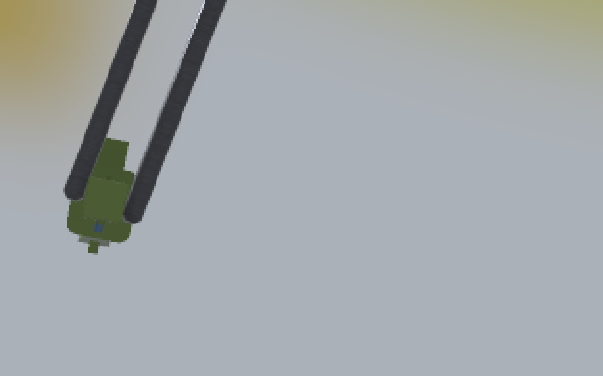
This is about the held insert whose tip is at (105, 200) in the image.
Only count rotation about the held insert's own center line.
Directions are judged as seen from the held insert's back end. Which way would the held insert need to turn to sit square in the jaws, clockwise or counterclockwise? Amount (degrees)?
11° counterclockwise
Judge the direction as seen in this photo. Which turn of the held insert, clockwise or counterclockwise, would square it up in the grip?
clockwise
